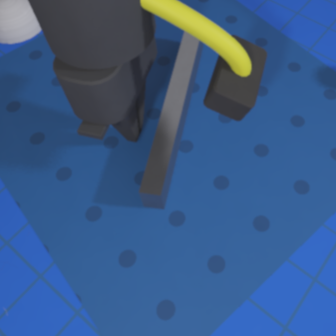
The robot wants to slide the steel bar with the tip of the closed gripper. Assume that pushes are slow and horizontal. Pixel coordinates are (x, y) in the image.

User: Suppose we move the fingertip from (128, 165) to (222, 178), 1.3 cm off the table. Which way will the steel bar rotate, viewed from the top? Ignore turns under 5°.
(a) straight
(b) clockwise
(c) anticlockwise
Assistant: c
